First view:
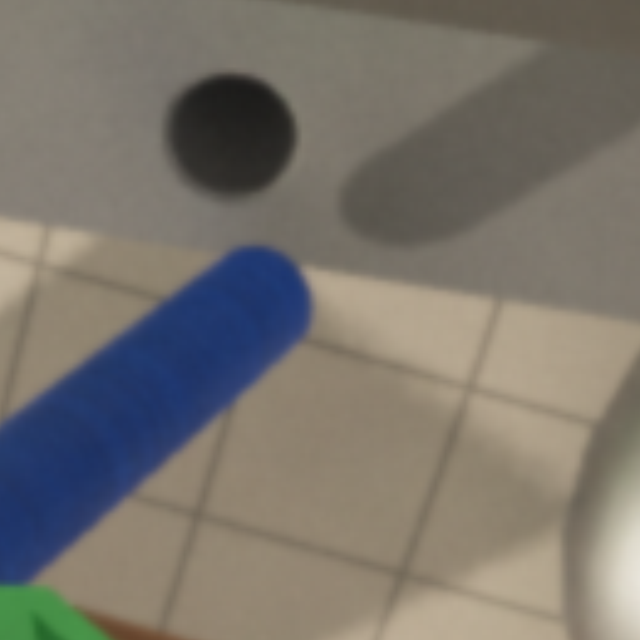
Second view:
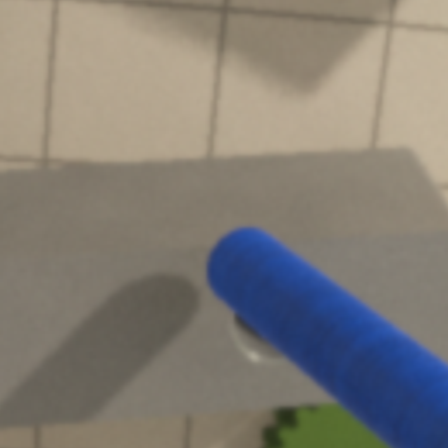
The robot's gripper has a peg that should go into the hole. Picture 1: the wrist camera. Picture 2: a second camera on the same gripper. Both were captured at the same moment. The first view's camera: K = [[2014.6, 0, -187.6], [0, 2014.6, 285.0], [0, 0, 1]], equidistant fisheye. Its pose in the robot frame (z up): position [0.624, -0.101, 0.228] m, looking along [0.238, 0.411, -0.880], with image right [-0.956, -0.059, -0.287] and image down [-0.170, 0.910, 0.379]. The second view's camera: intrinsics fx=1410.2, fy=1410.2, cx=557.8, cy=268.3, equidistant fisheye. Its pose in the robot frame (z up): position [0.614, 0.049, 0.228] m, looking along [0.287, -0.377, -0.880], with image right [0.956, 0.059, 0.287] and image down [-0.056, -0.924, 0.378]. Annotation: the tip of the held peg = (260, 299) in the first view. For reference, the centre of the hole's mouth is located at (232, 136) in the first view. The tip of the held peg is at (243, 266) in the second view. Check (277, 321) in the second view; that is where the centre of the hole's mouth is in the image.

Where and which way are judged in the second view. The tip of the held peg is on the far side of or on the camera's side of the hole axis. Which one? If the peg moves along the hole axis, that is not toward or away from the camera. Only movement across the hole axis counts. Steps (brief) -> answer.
The second view: tip at (243, 266), hole at (277, 321)
The first view: tip at (260, 299), hole at (232, 136)
Let g be the gap along the axis, d the offset away from the second view's camera, and s the offset to the right in the second view
s ≈ -2.8 mm
In the second view it looks -8.4 mm out along the axis: 0.43 g + 0.91 d + 0.01 s = -8.4
In the first view it looks 14.0 mm out along the axis: 0.33 g - 0.89 d + 0.32 s = 14.0
Solving: g = 8.9 mm, d = -13.4 mm
Answer: camera's side
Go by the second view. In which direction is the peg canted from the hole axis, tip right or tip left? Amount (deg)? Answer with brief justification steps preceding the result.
Tip at (243, 266)
50 mm back along its center line: (430, 414)
If it were straight, that would be at (285, 446)
The difference has a component of 149.4 px right
At about 9.41 px/mm, that's 149.4 / 9.41 = 15.9 mm
Its tail end leans asin(15.9 / 50) = 19° that way, so its tip points left
Answer: left, 19°
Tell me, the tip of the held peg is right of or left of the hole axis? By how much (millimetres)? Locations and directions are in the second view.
left, 2.8 mm
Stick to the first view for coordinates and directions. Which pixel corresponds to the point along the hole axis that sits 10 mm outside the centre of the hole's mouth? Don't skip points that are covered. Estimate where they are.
(222, 170)
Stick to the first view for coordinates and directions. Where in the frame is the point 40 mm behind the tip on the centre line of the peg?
(58, 465)
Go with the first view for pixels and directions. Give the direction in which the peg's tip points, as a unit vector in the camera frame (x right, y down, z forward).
[0.58, -0.32, 0.75]
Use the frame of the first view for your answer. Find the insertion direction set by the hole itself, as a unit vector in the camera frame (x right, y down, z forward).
[0.29, -0.38, 0.88]
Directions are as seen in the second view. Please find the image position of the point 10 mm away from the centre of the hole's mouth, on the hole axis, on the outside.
(285, 350)
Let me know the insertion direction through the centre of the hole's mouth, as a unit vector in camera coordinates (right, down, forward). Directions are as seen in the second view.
[-0.29, -0.38, 0.88]
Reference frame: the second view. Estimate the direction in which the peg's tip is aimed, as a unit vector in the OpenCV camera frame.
[-0.58, -0.32, 0.75]
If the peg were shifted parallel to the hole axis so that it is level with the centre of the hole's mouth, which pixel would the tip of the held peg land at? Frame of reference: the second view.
(238, 242)
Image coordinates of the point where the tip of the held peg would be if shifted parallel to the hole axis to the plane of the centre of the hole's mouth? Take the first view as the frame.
(268, 264)
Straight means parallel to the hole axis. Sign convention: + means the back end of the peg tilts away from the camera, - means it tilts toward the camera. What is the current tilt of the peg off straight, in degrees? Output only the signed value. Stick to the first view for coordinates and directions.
+3
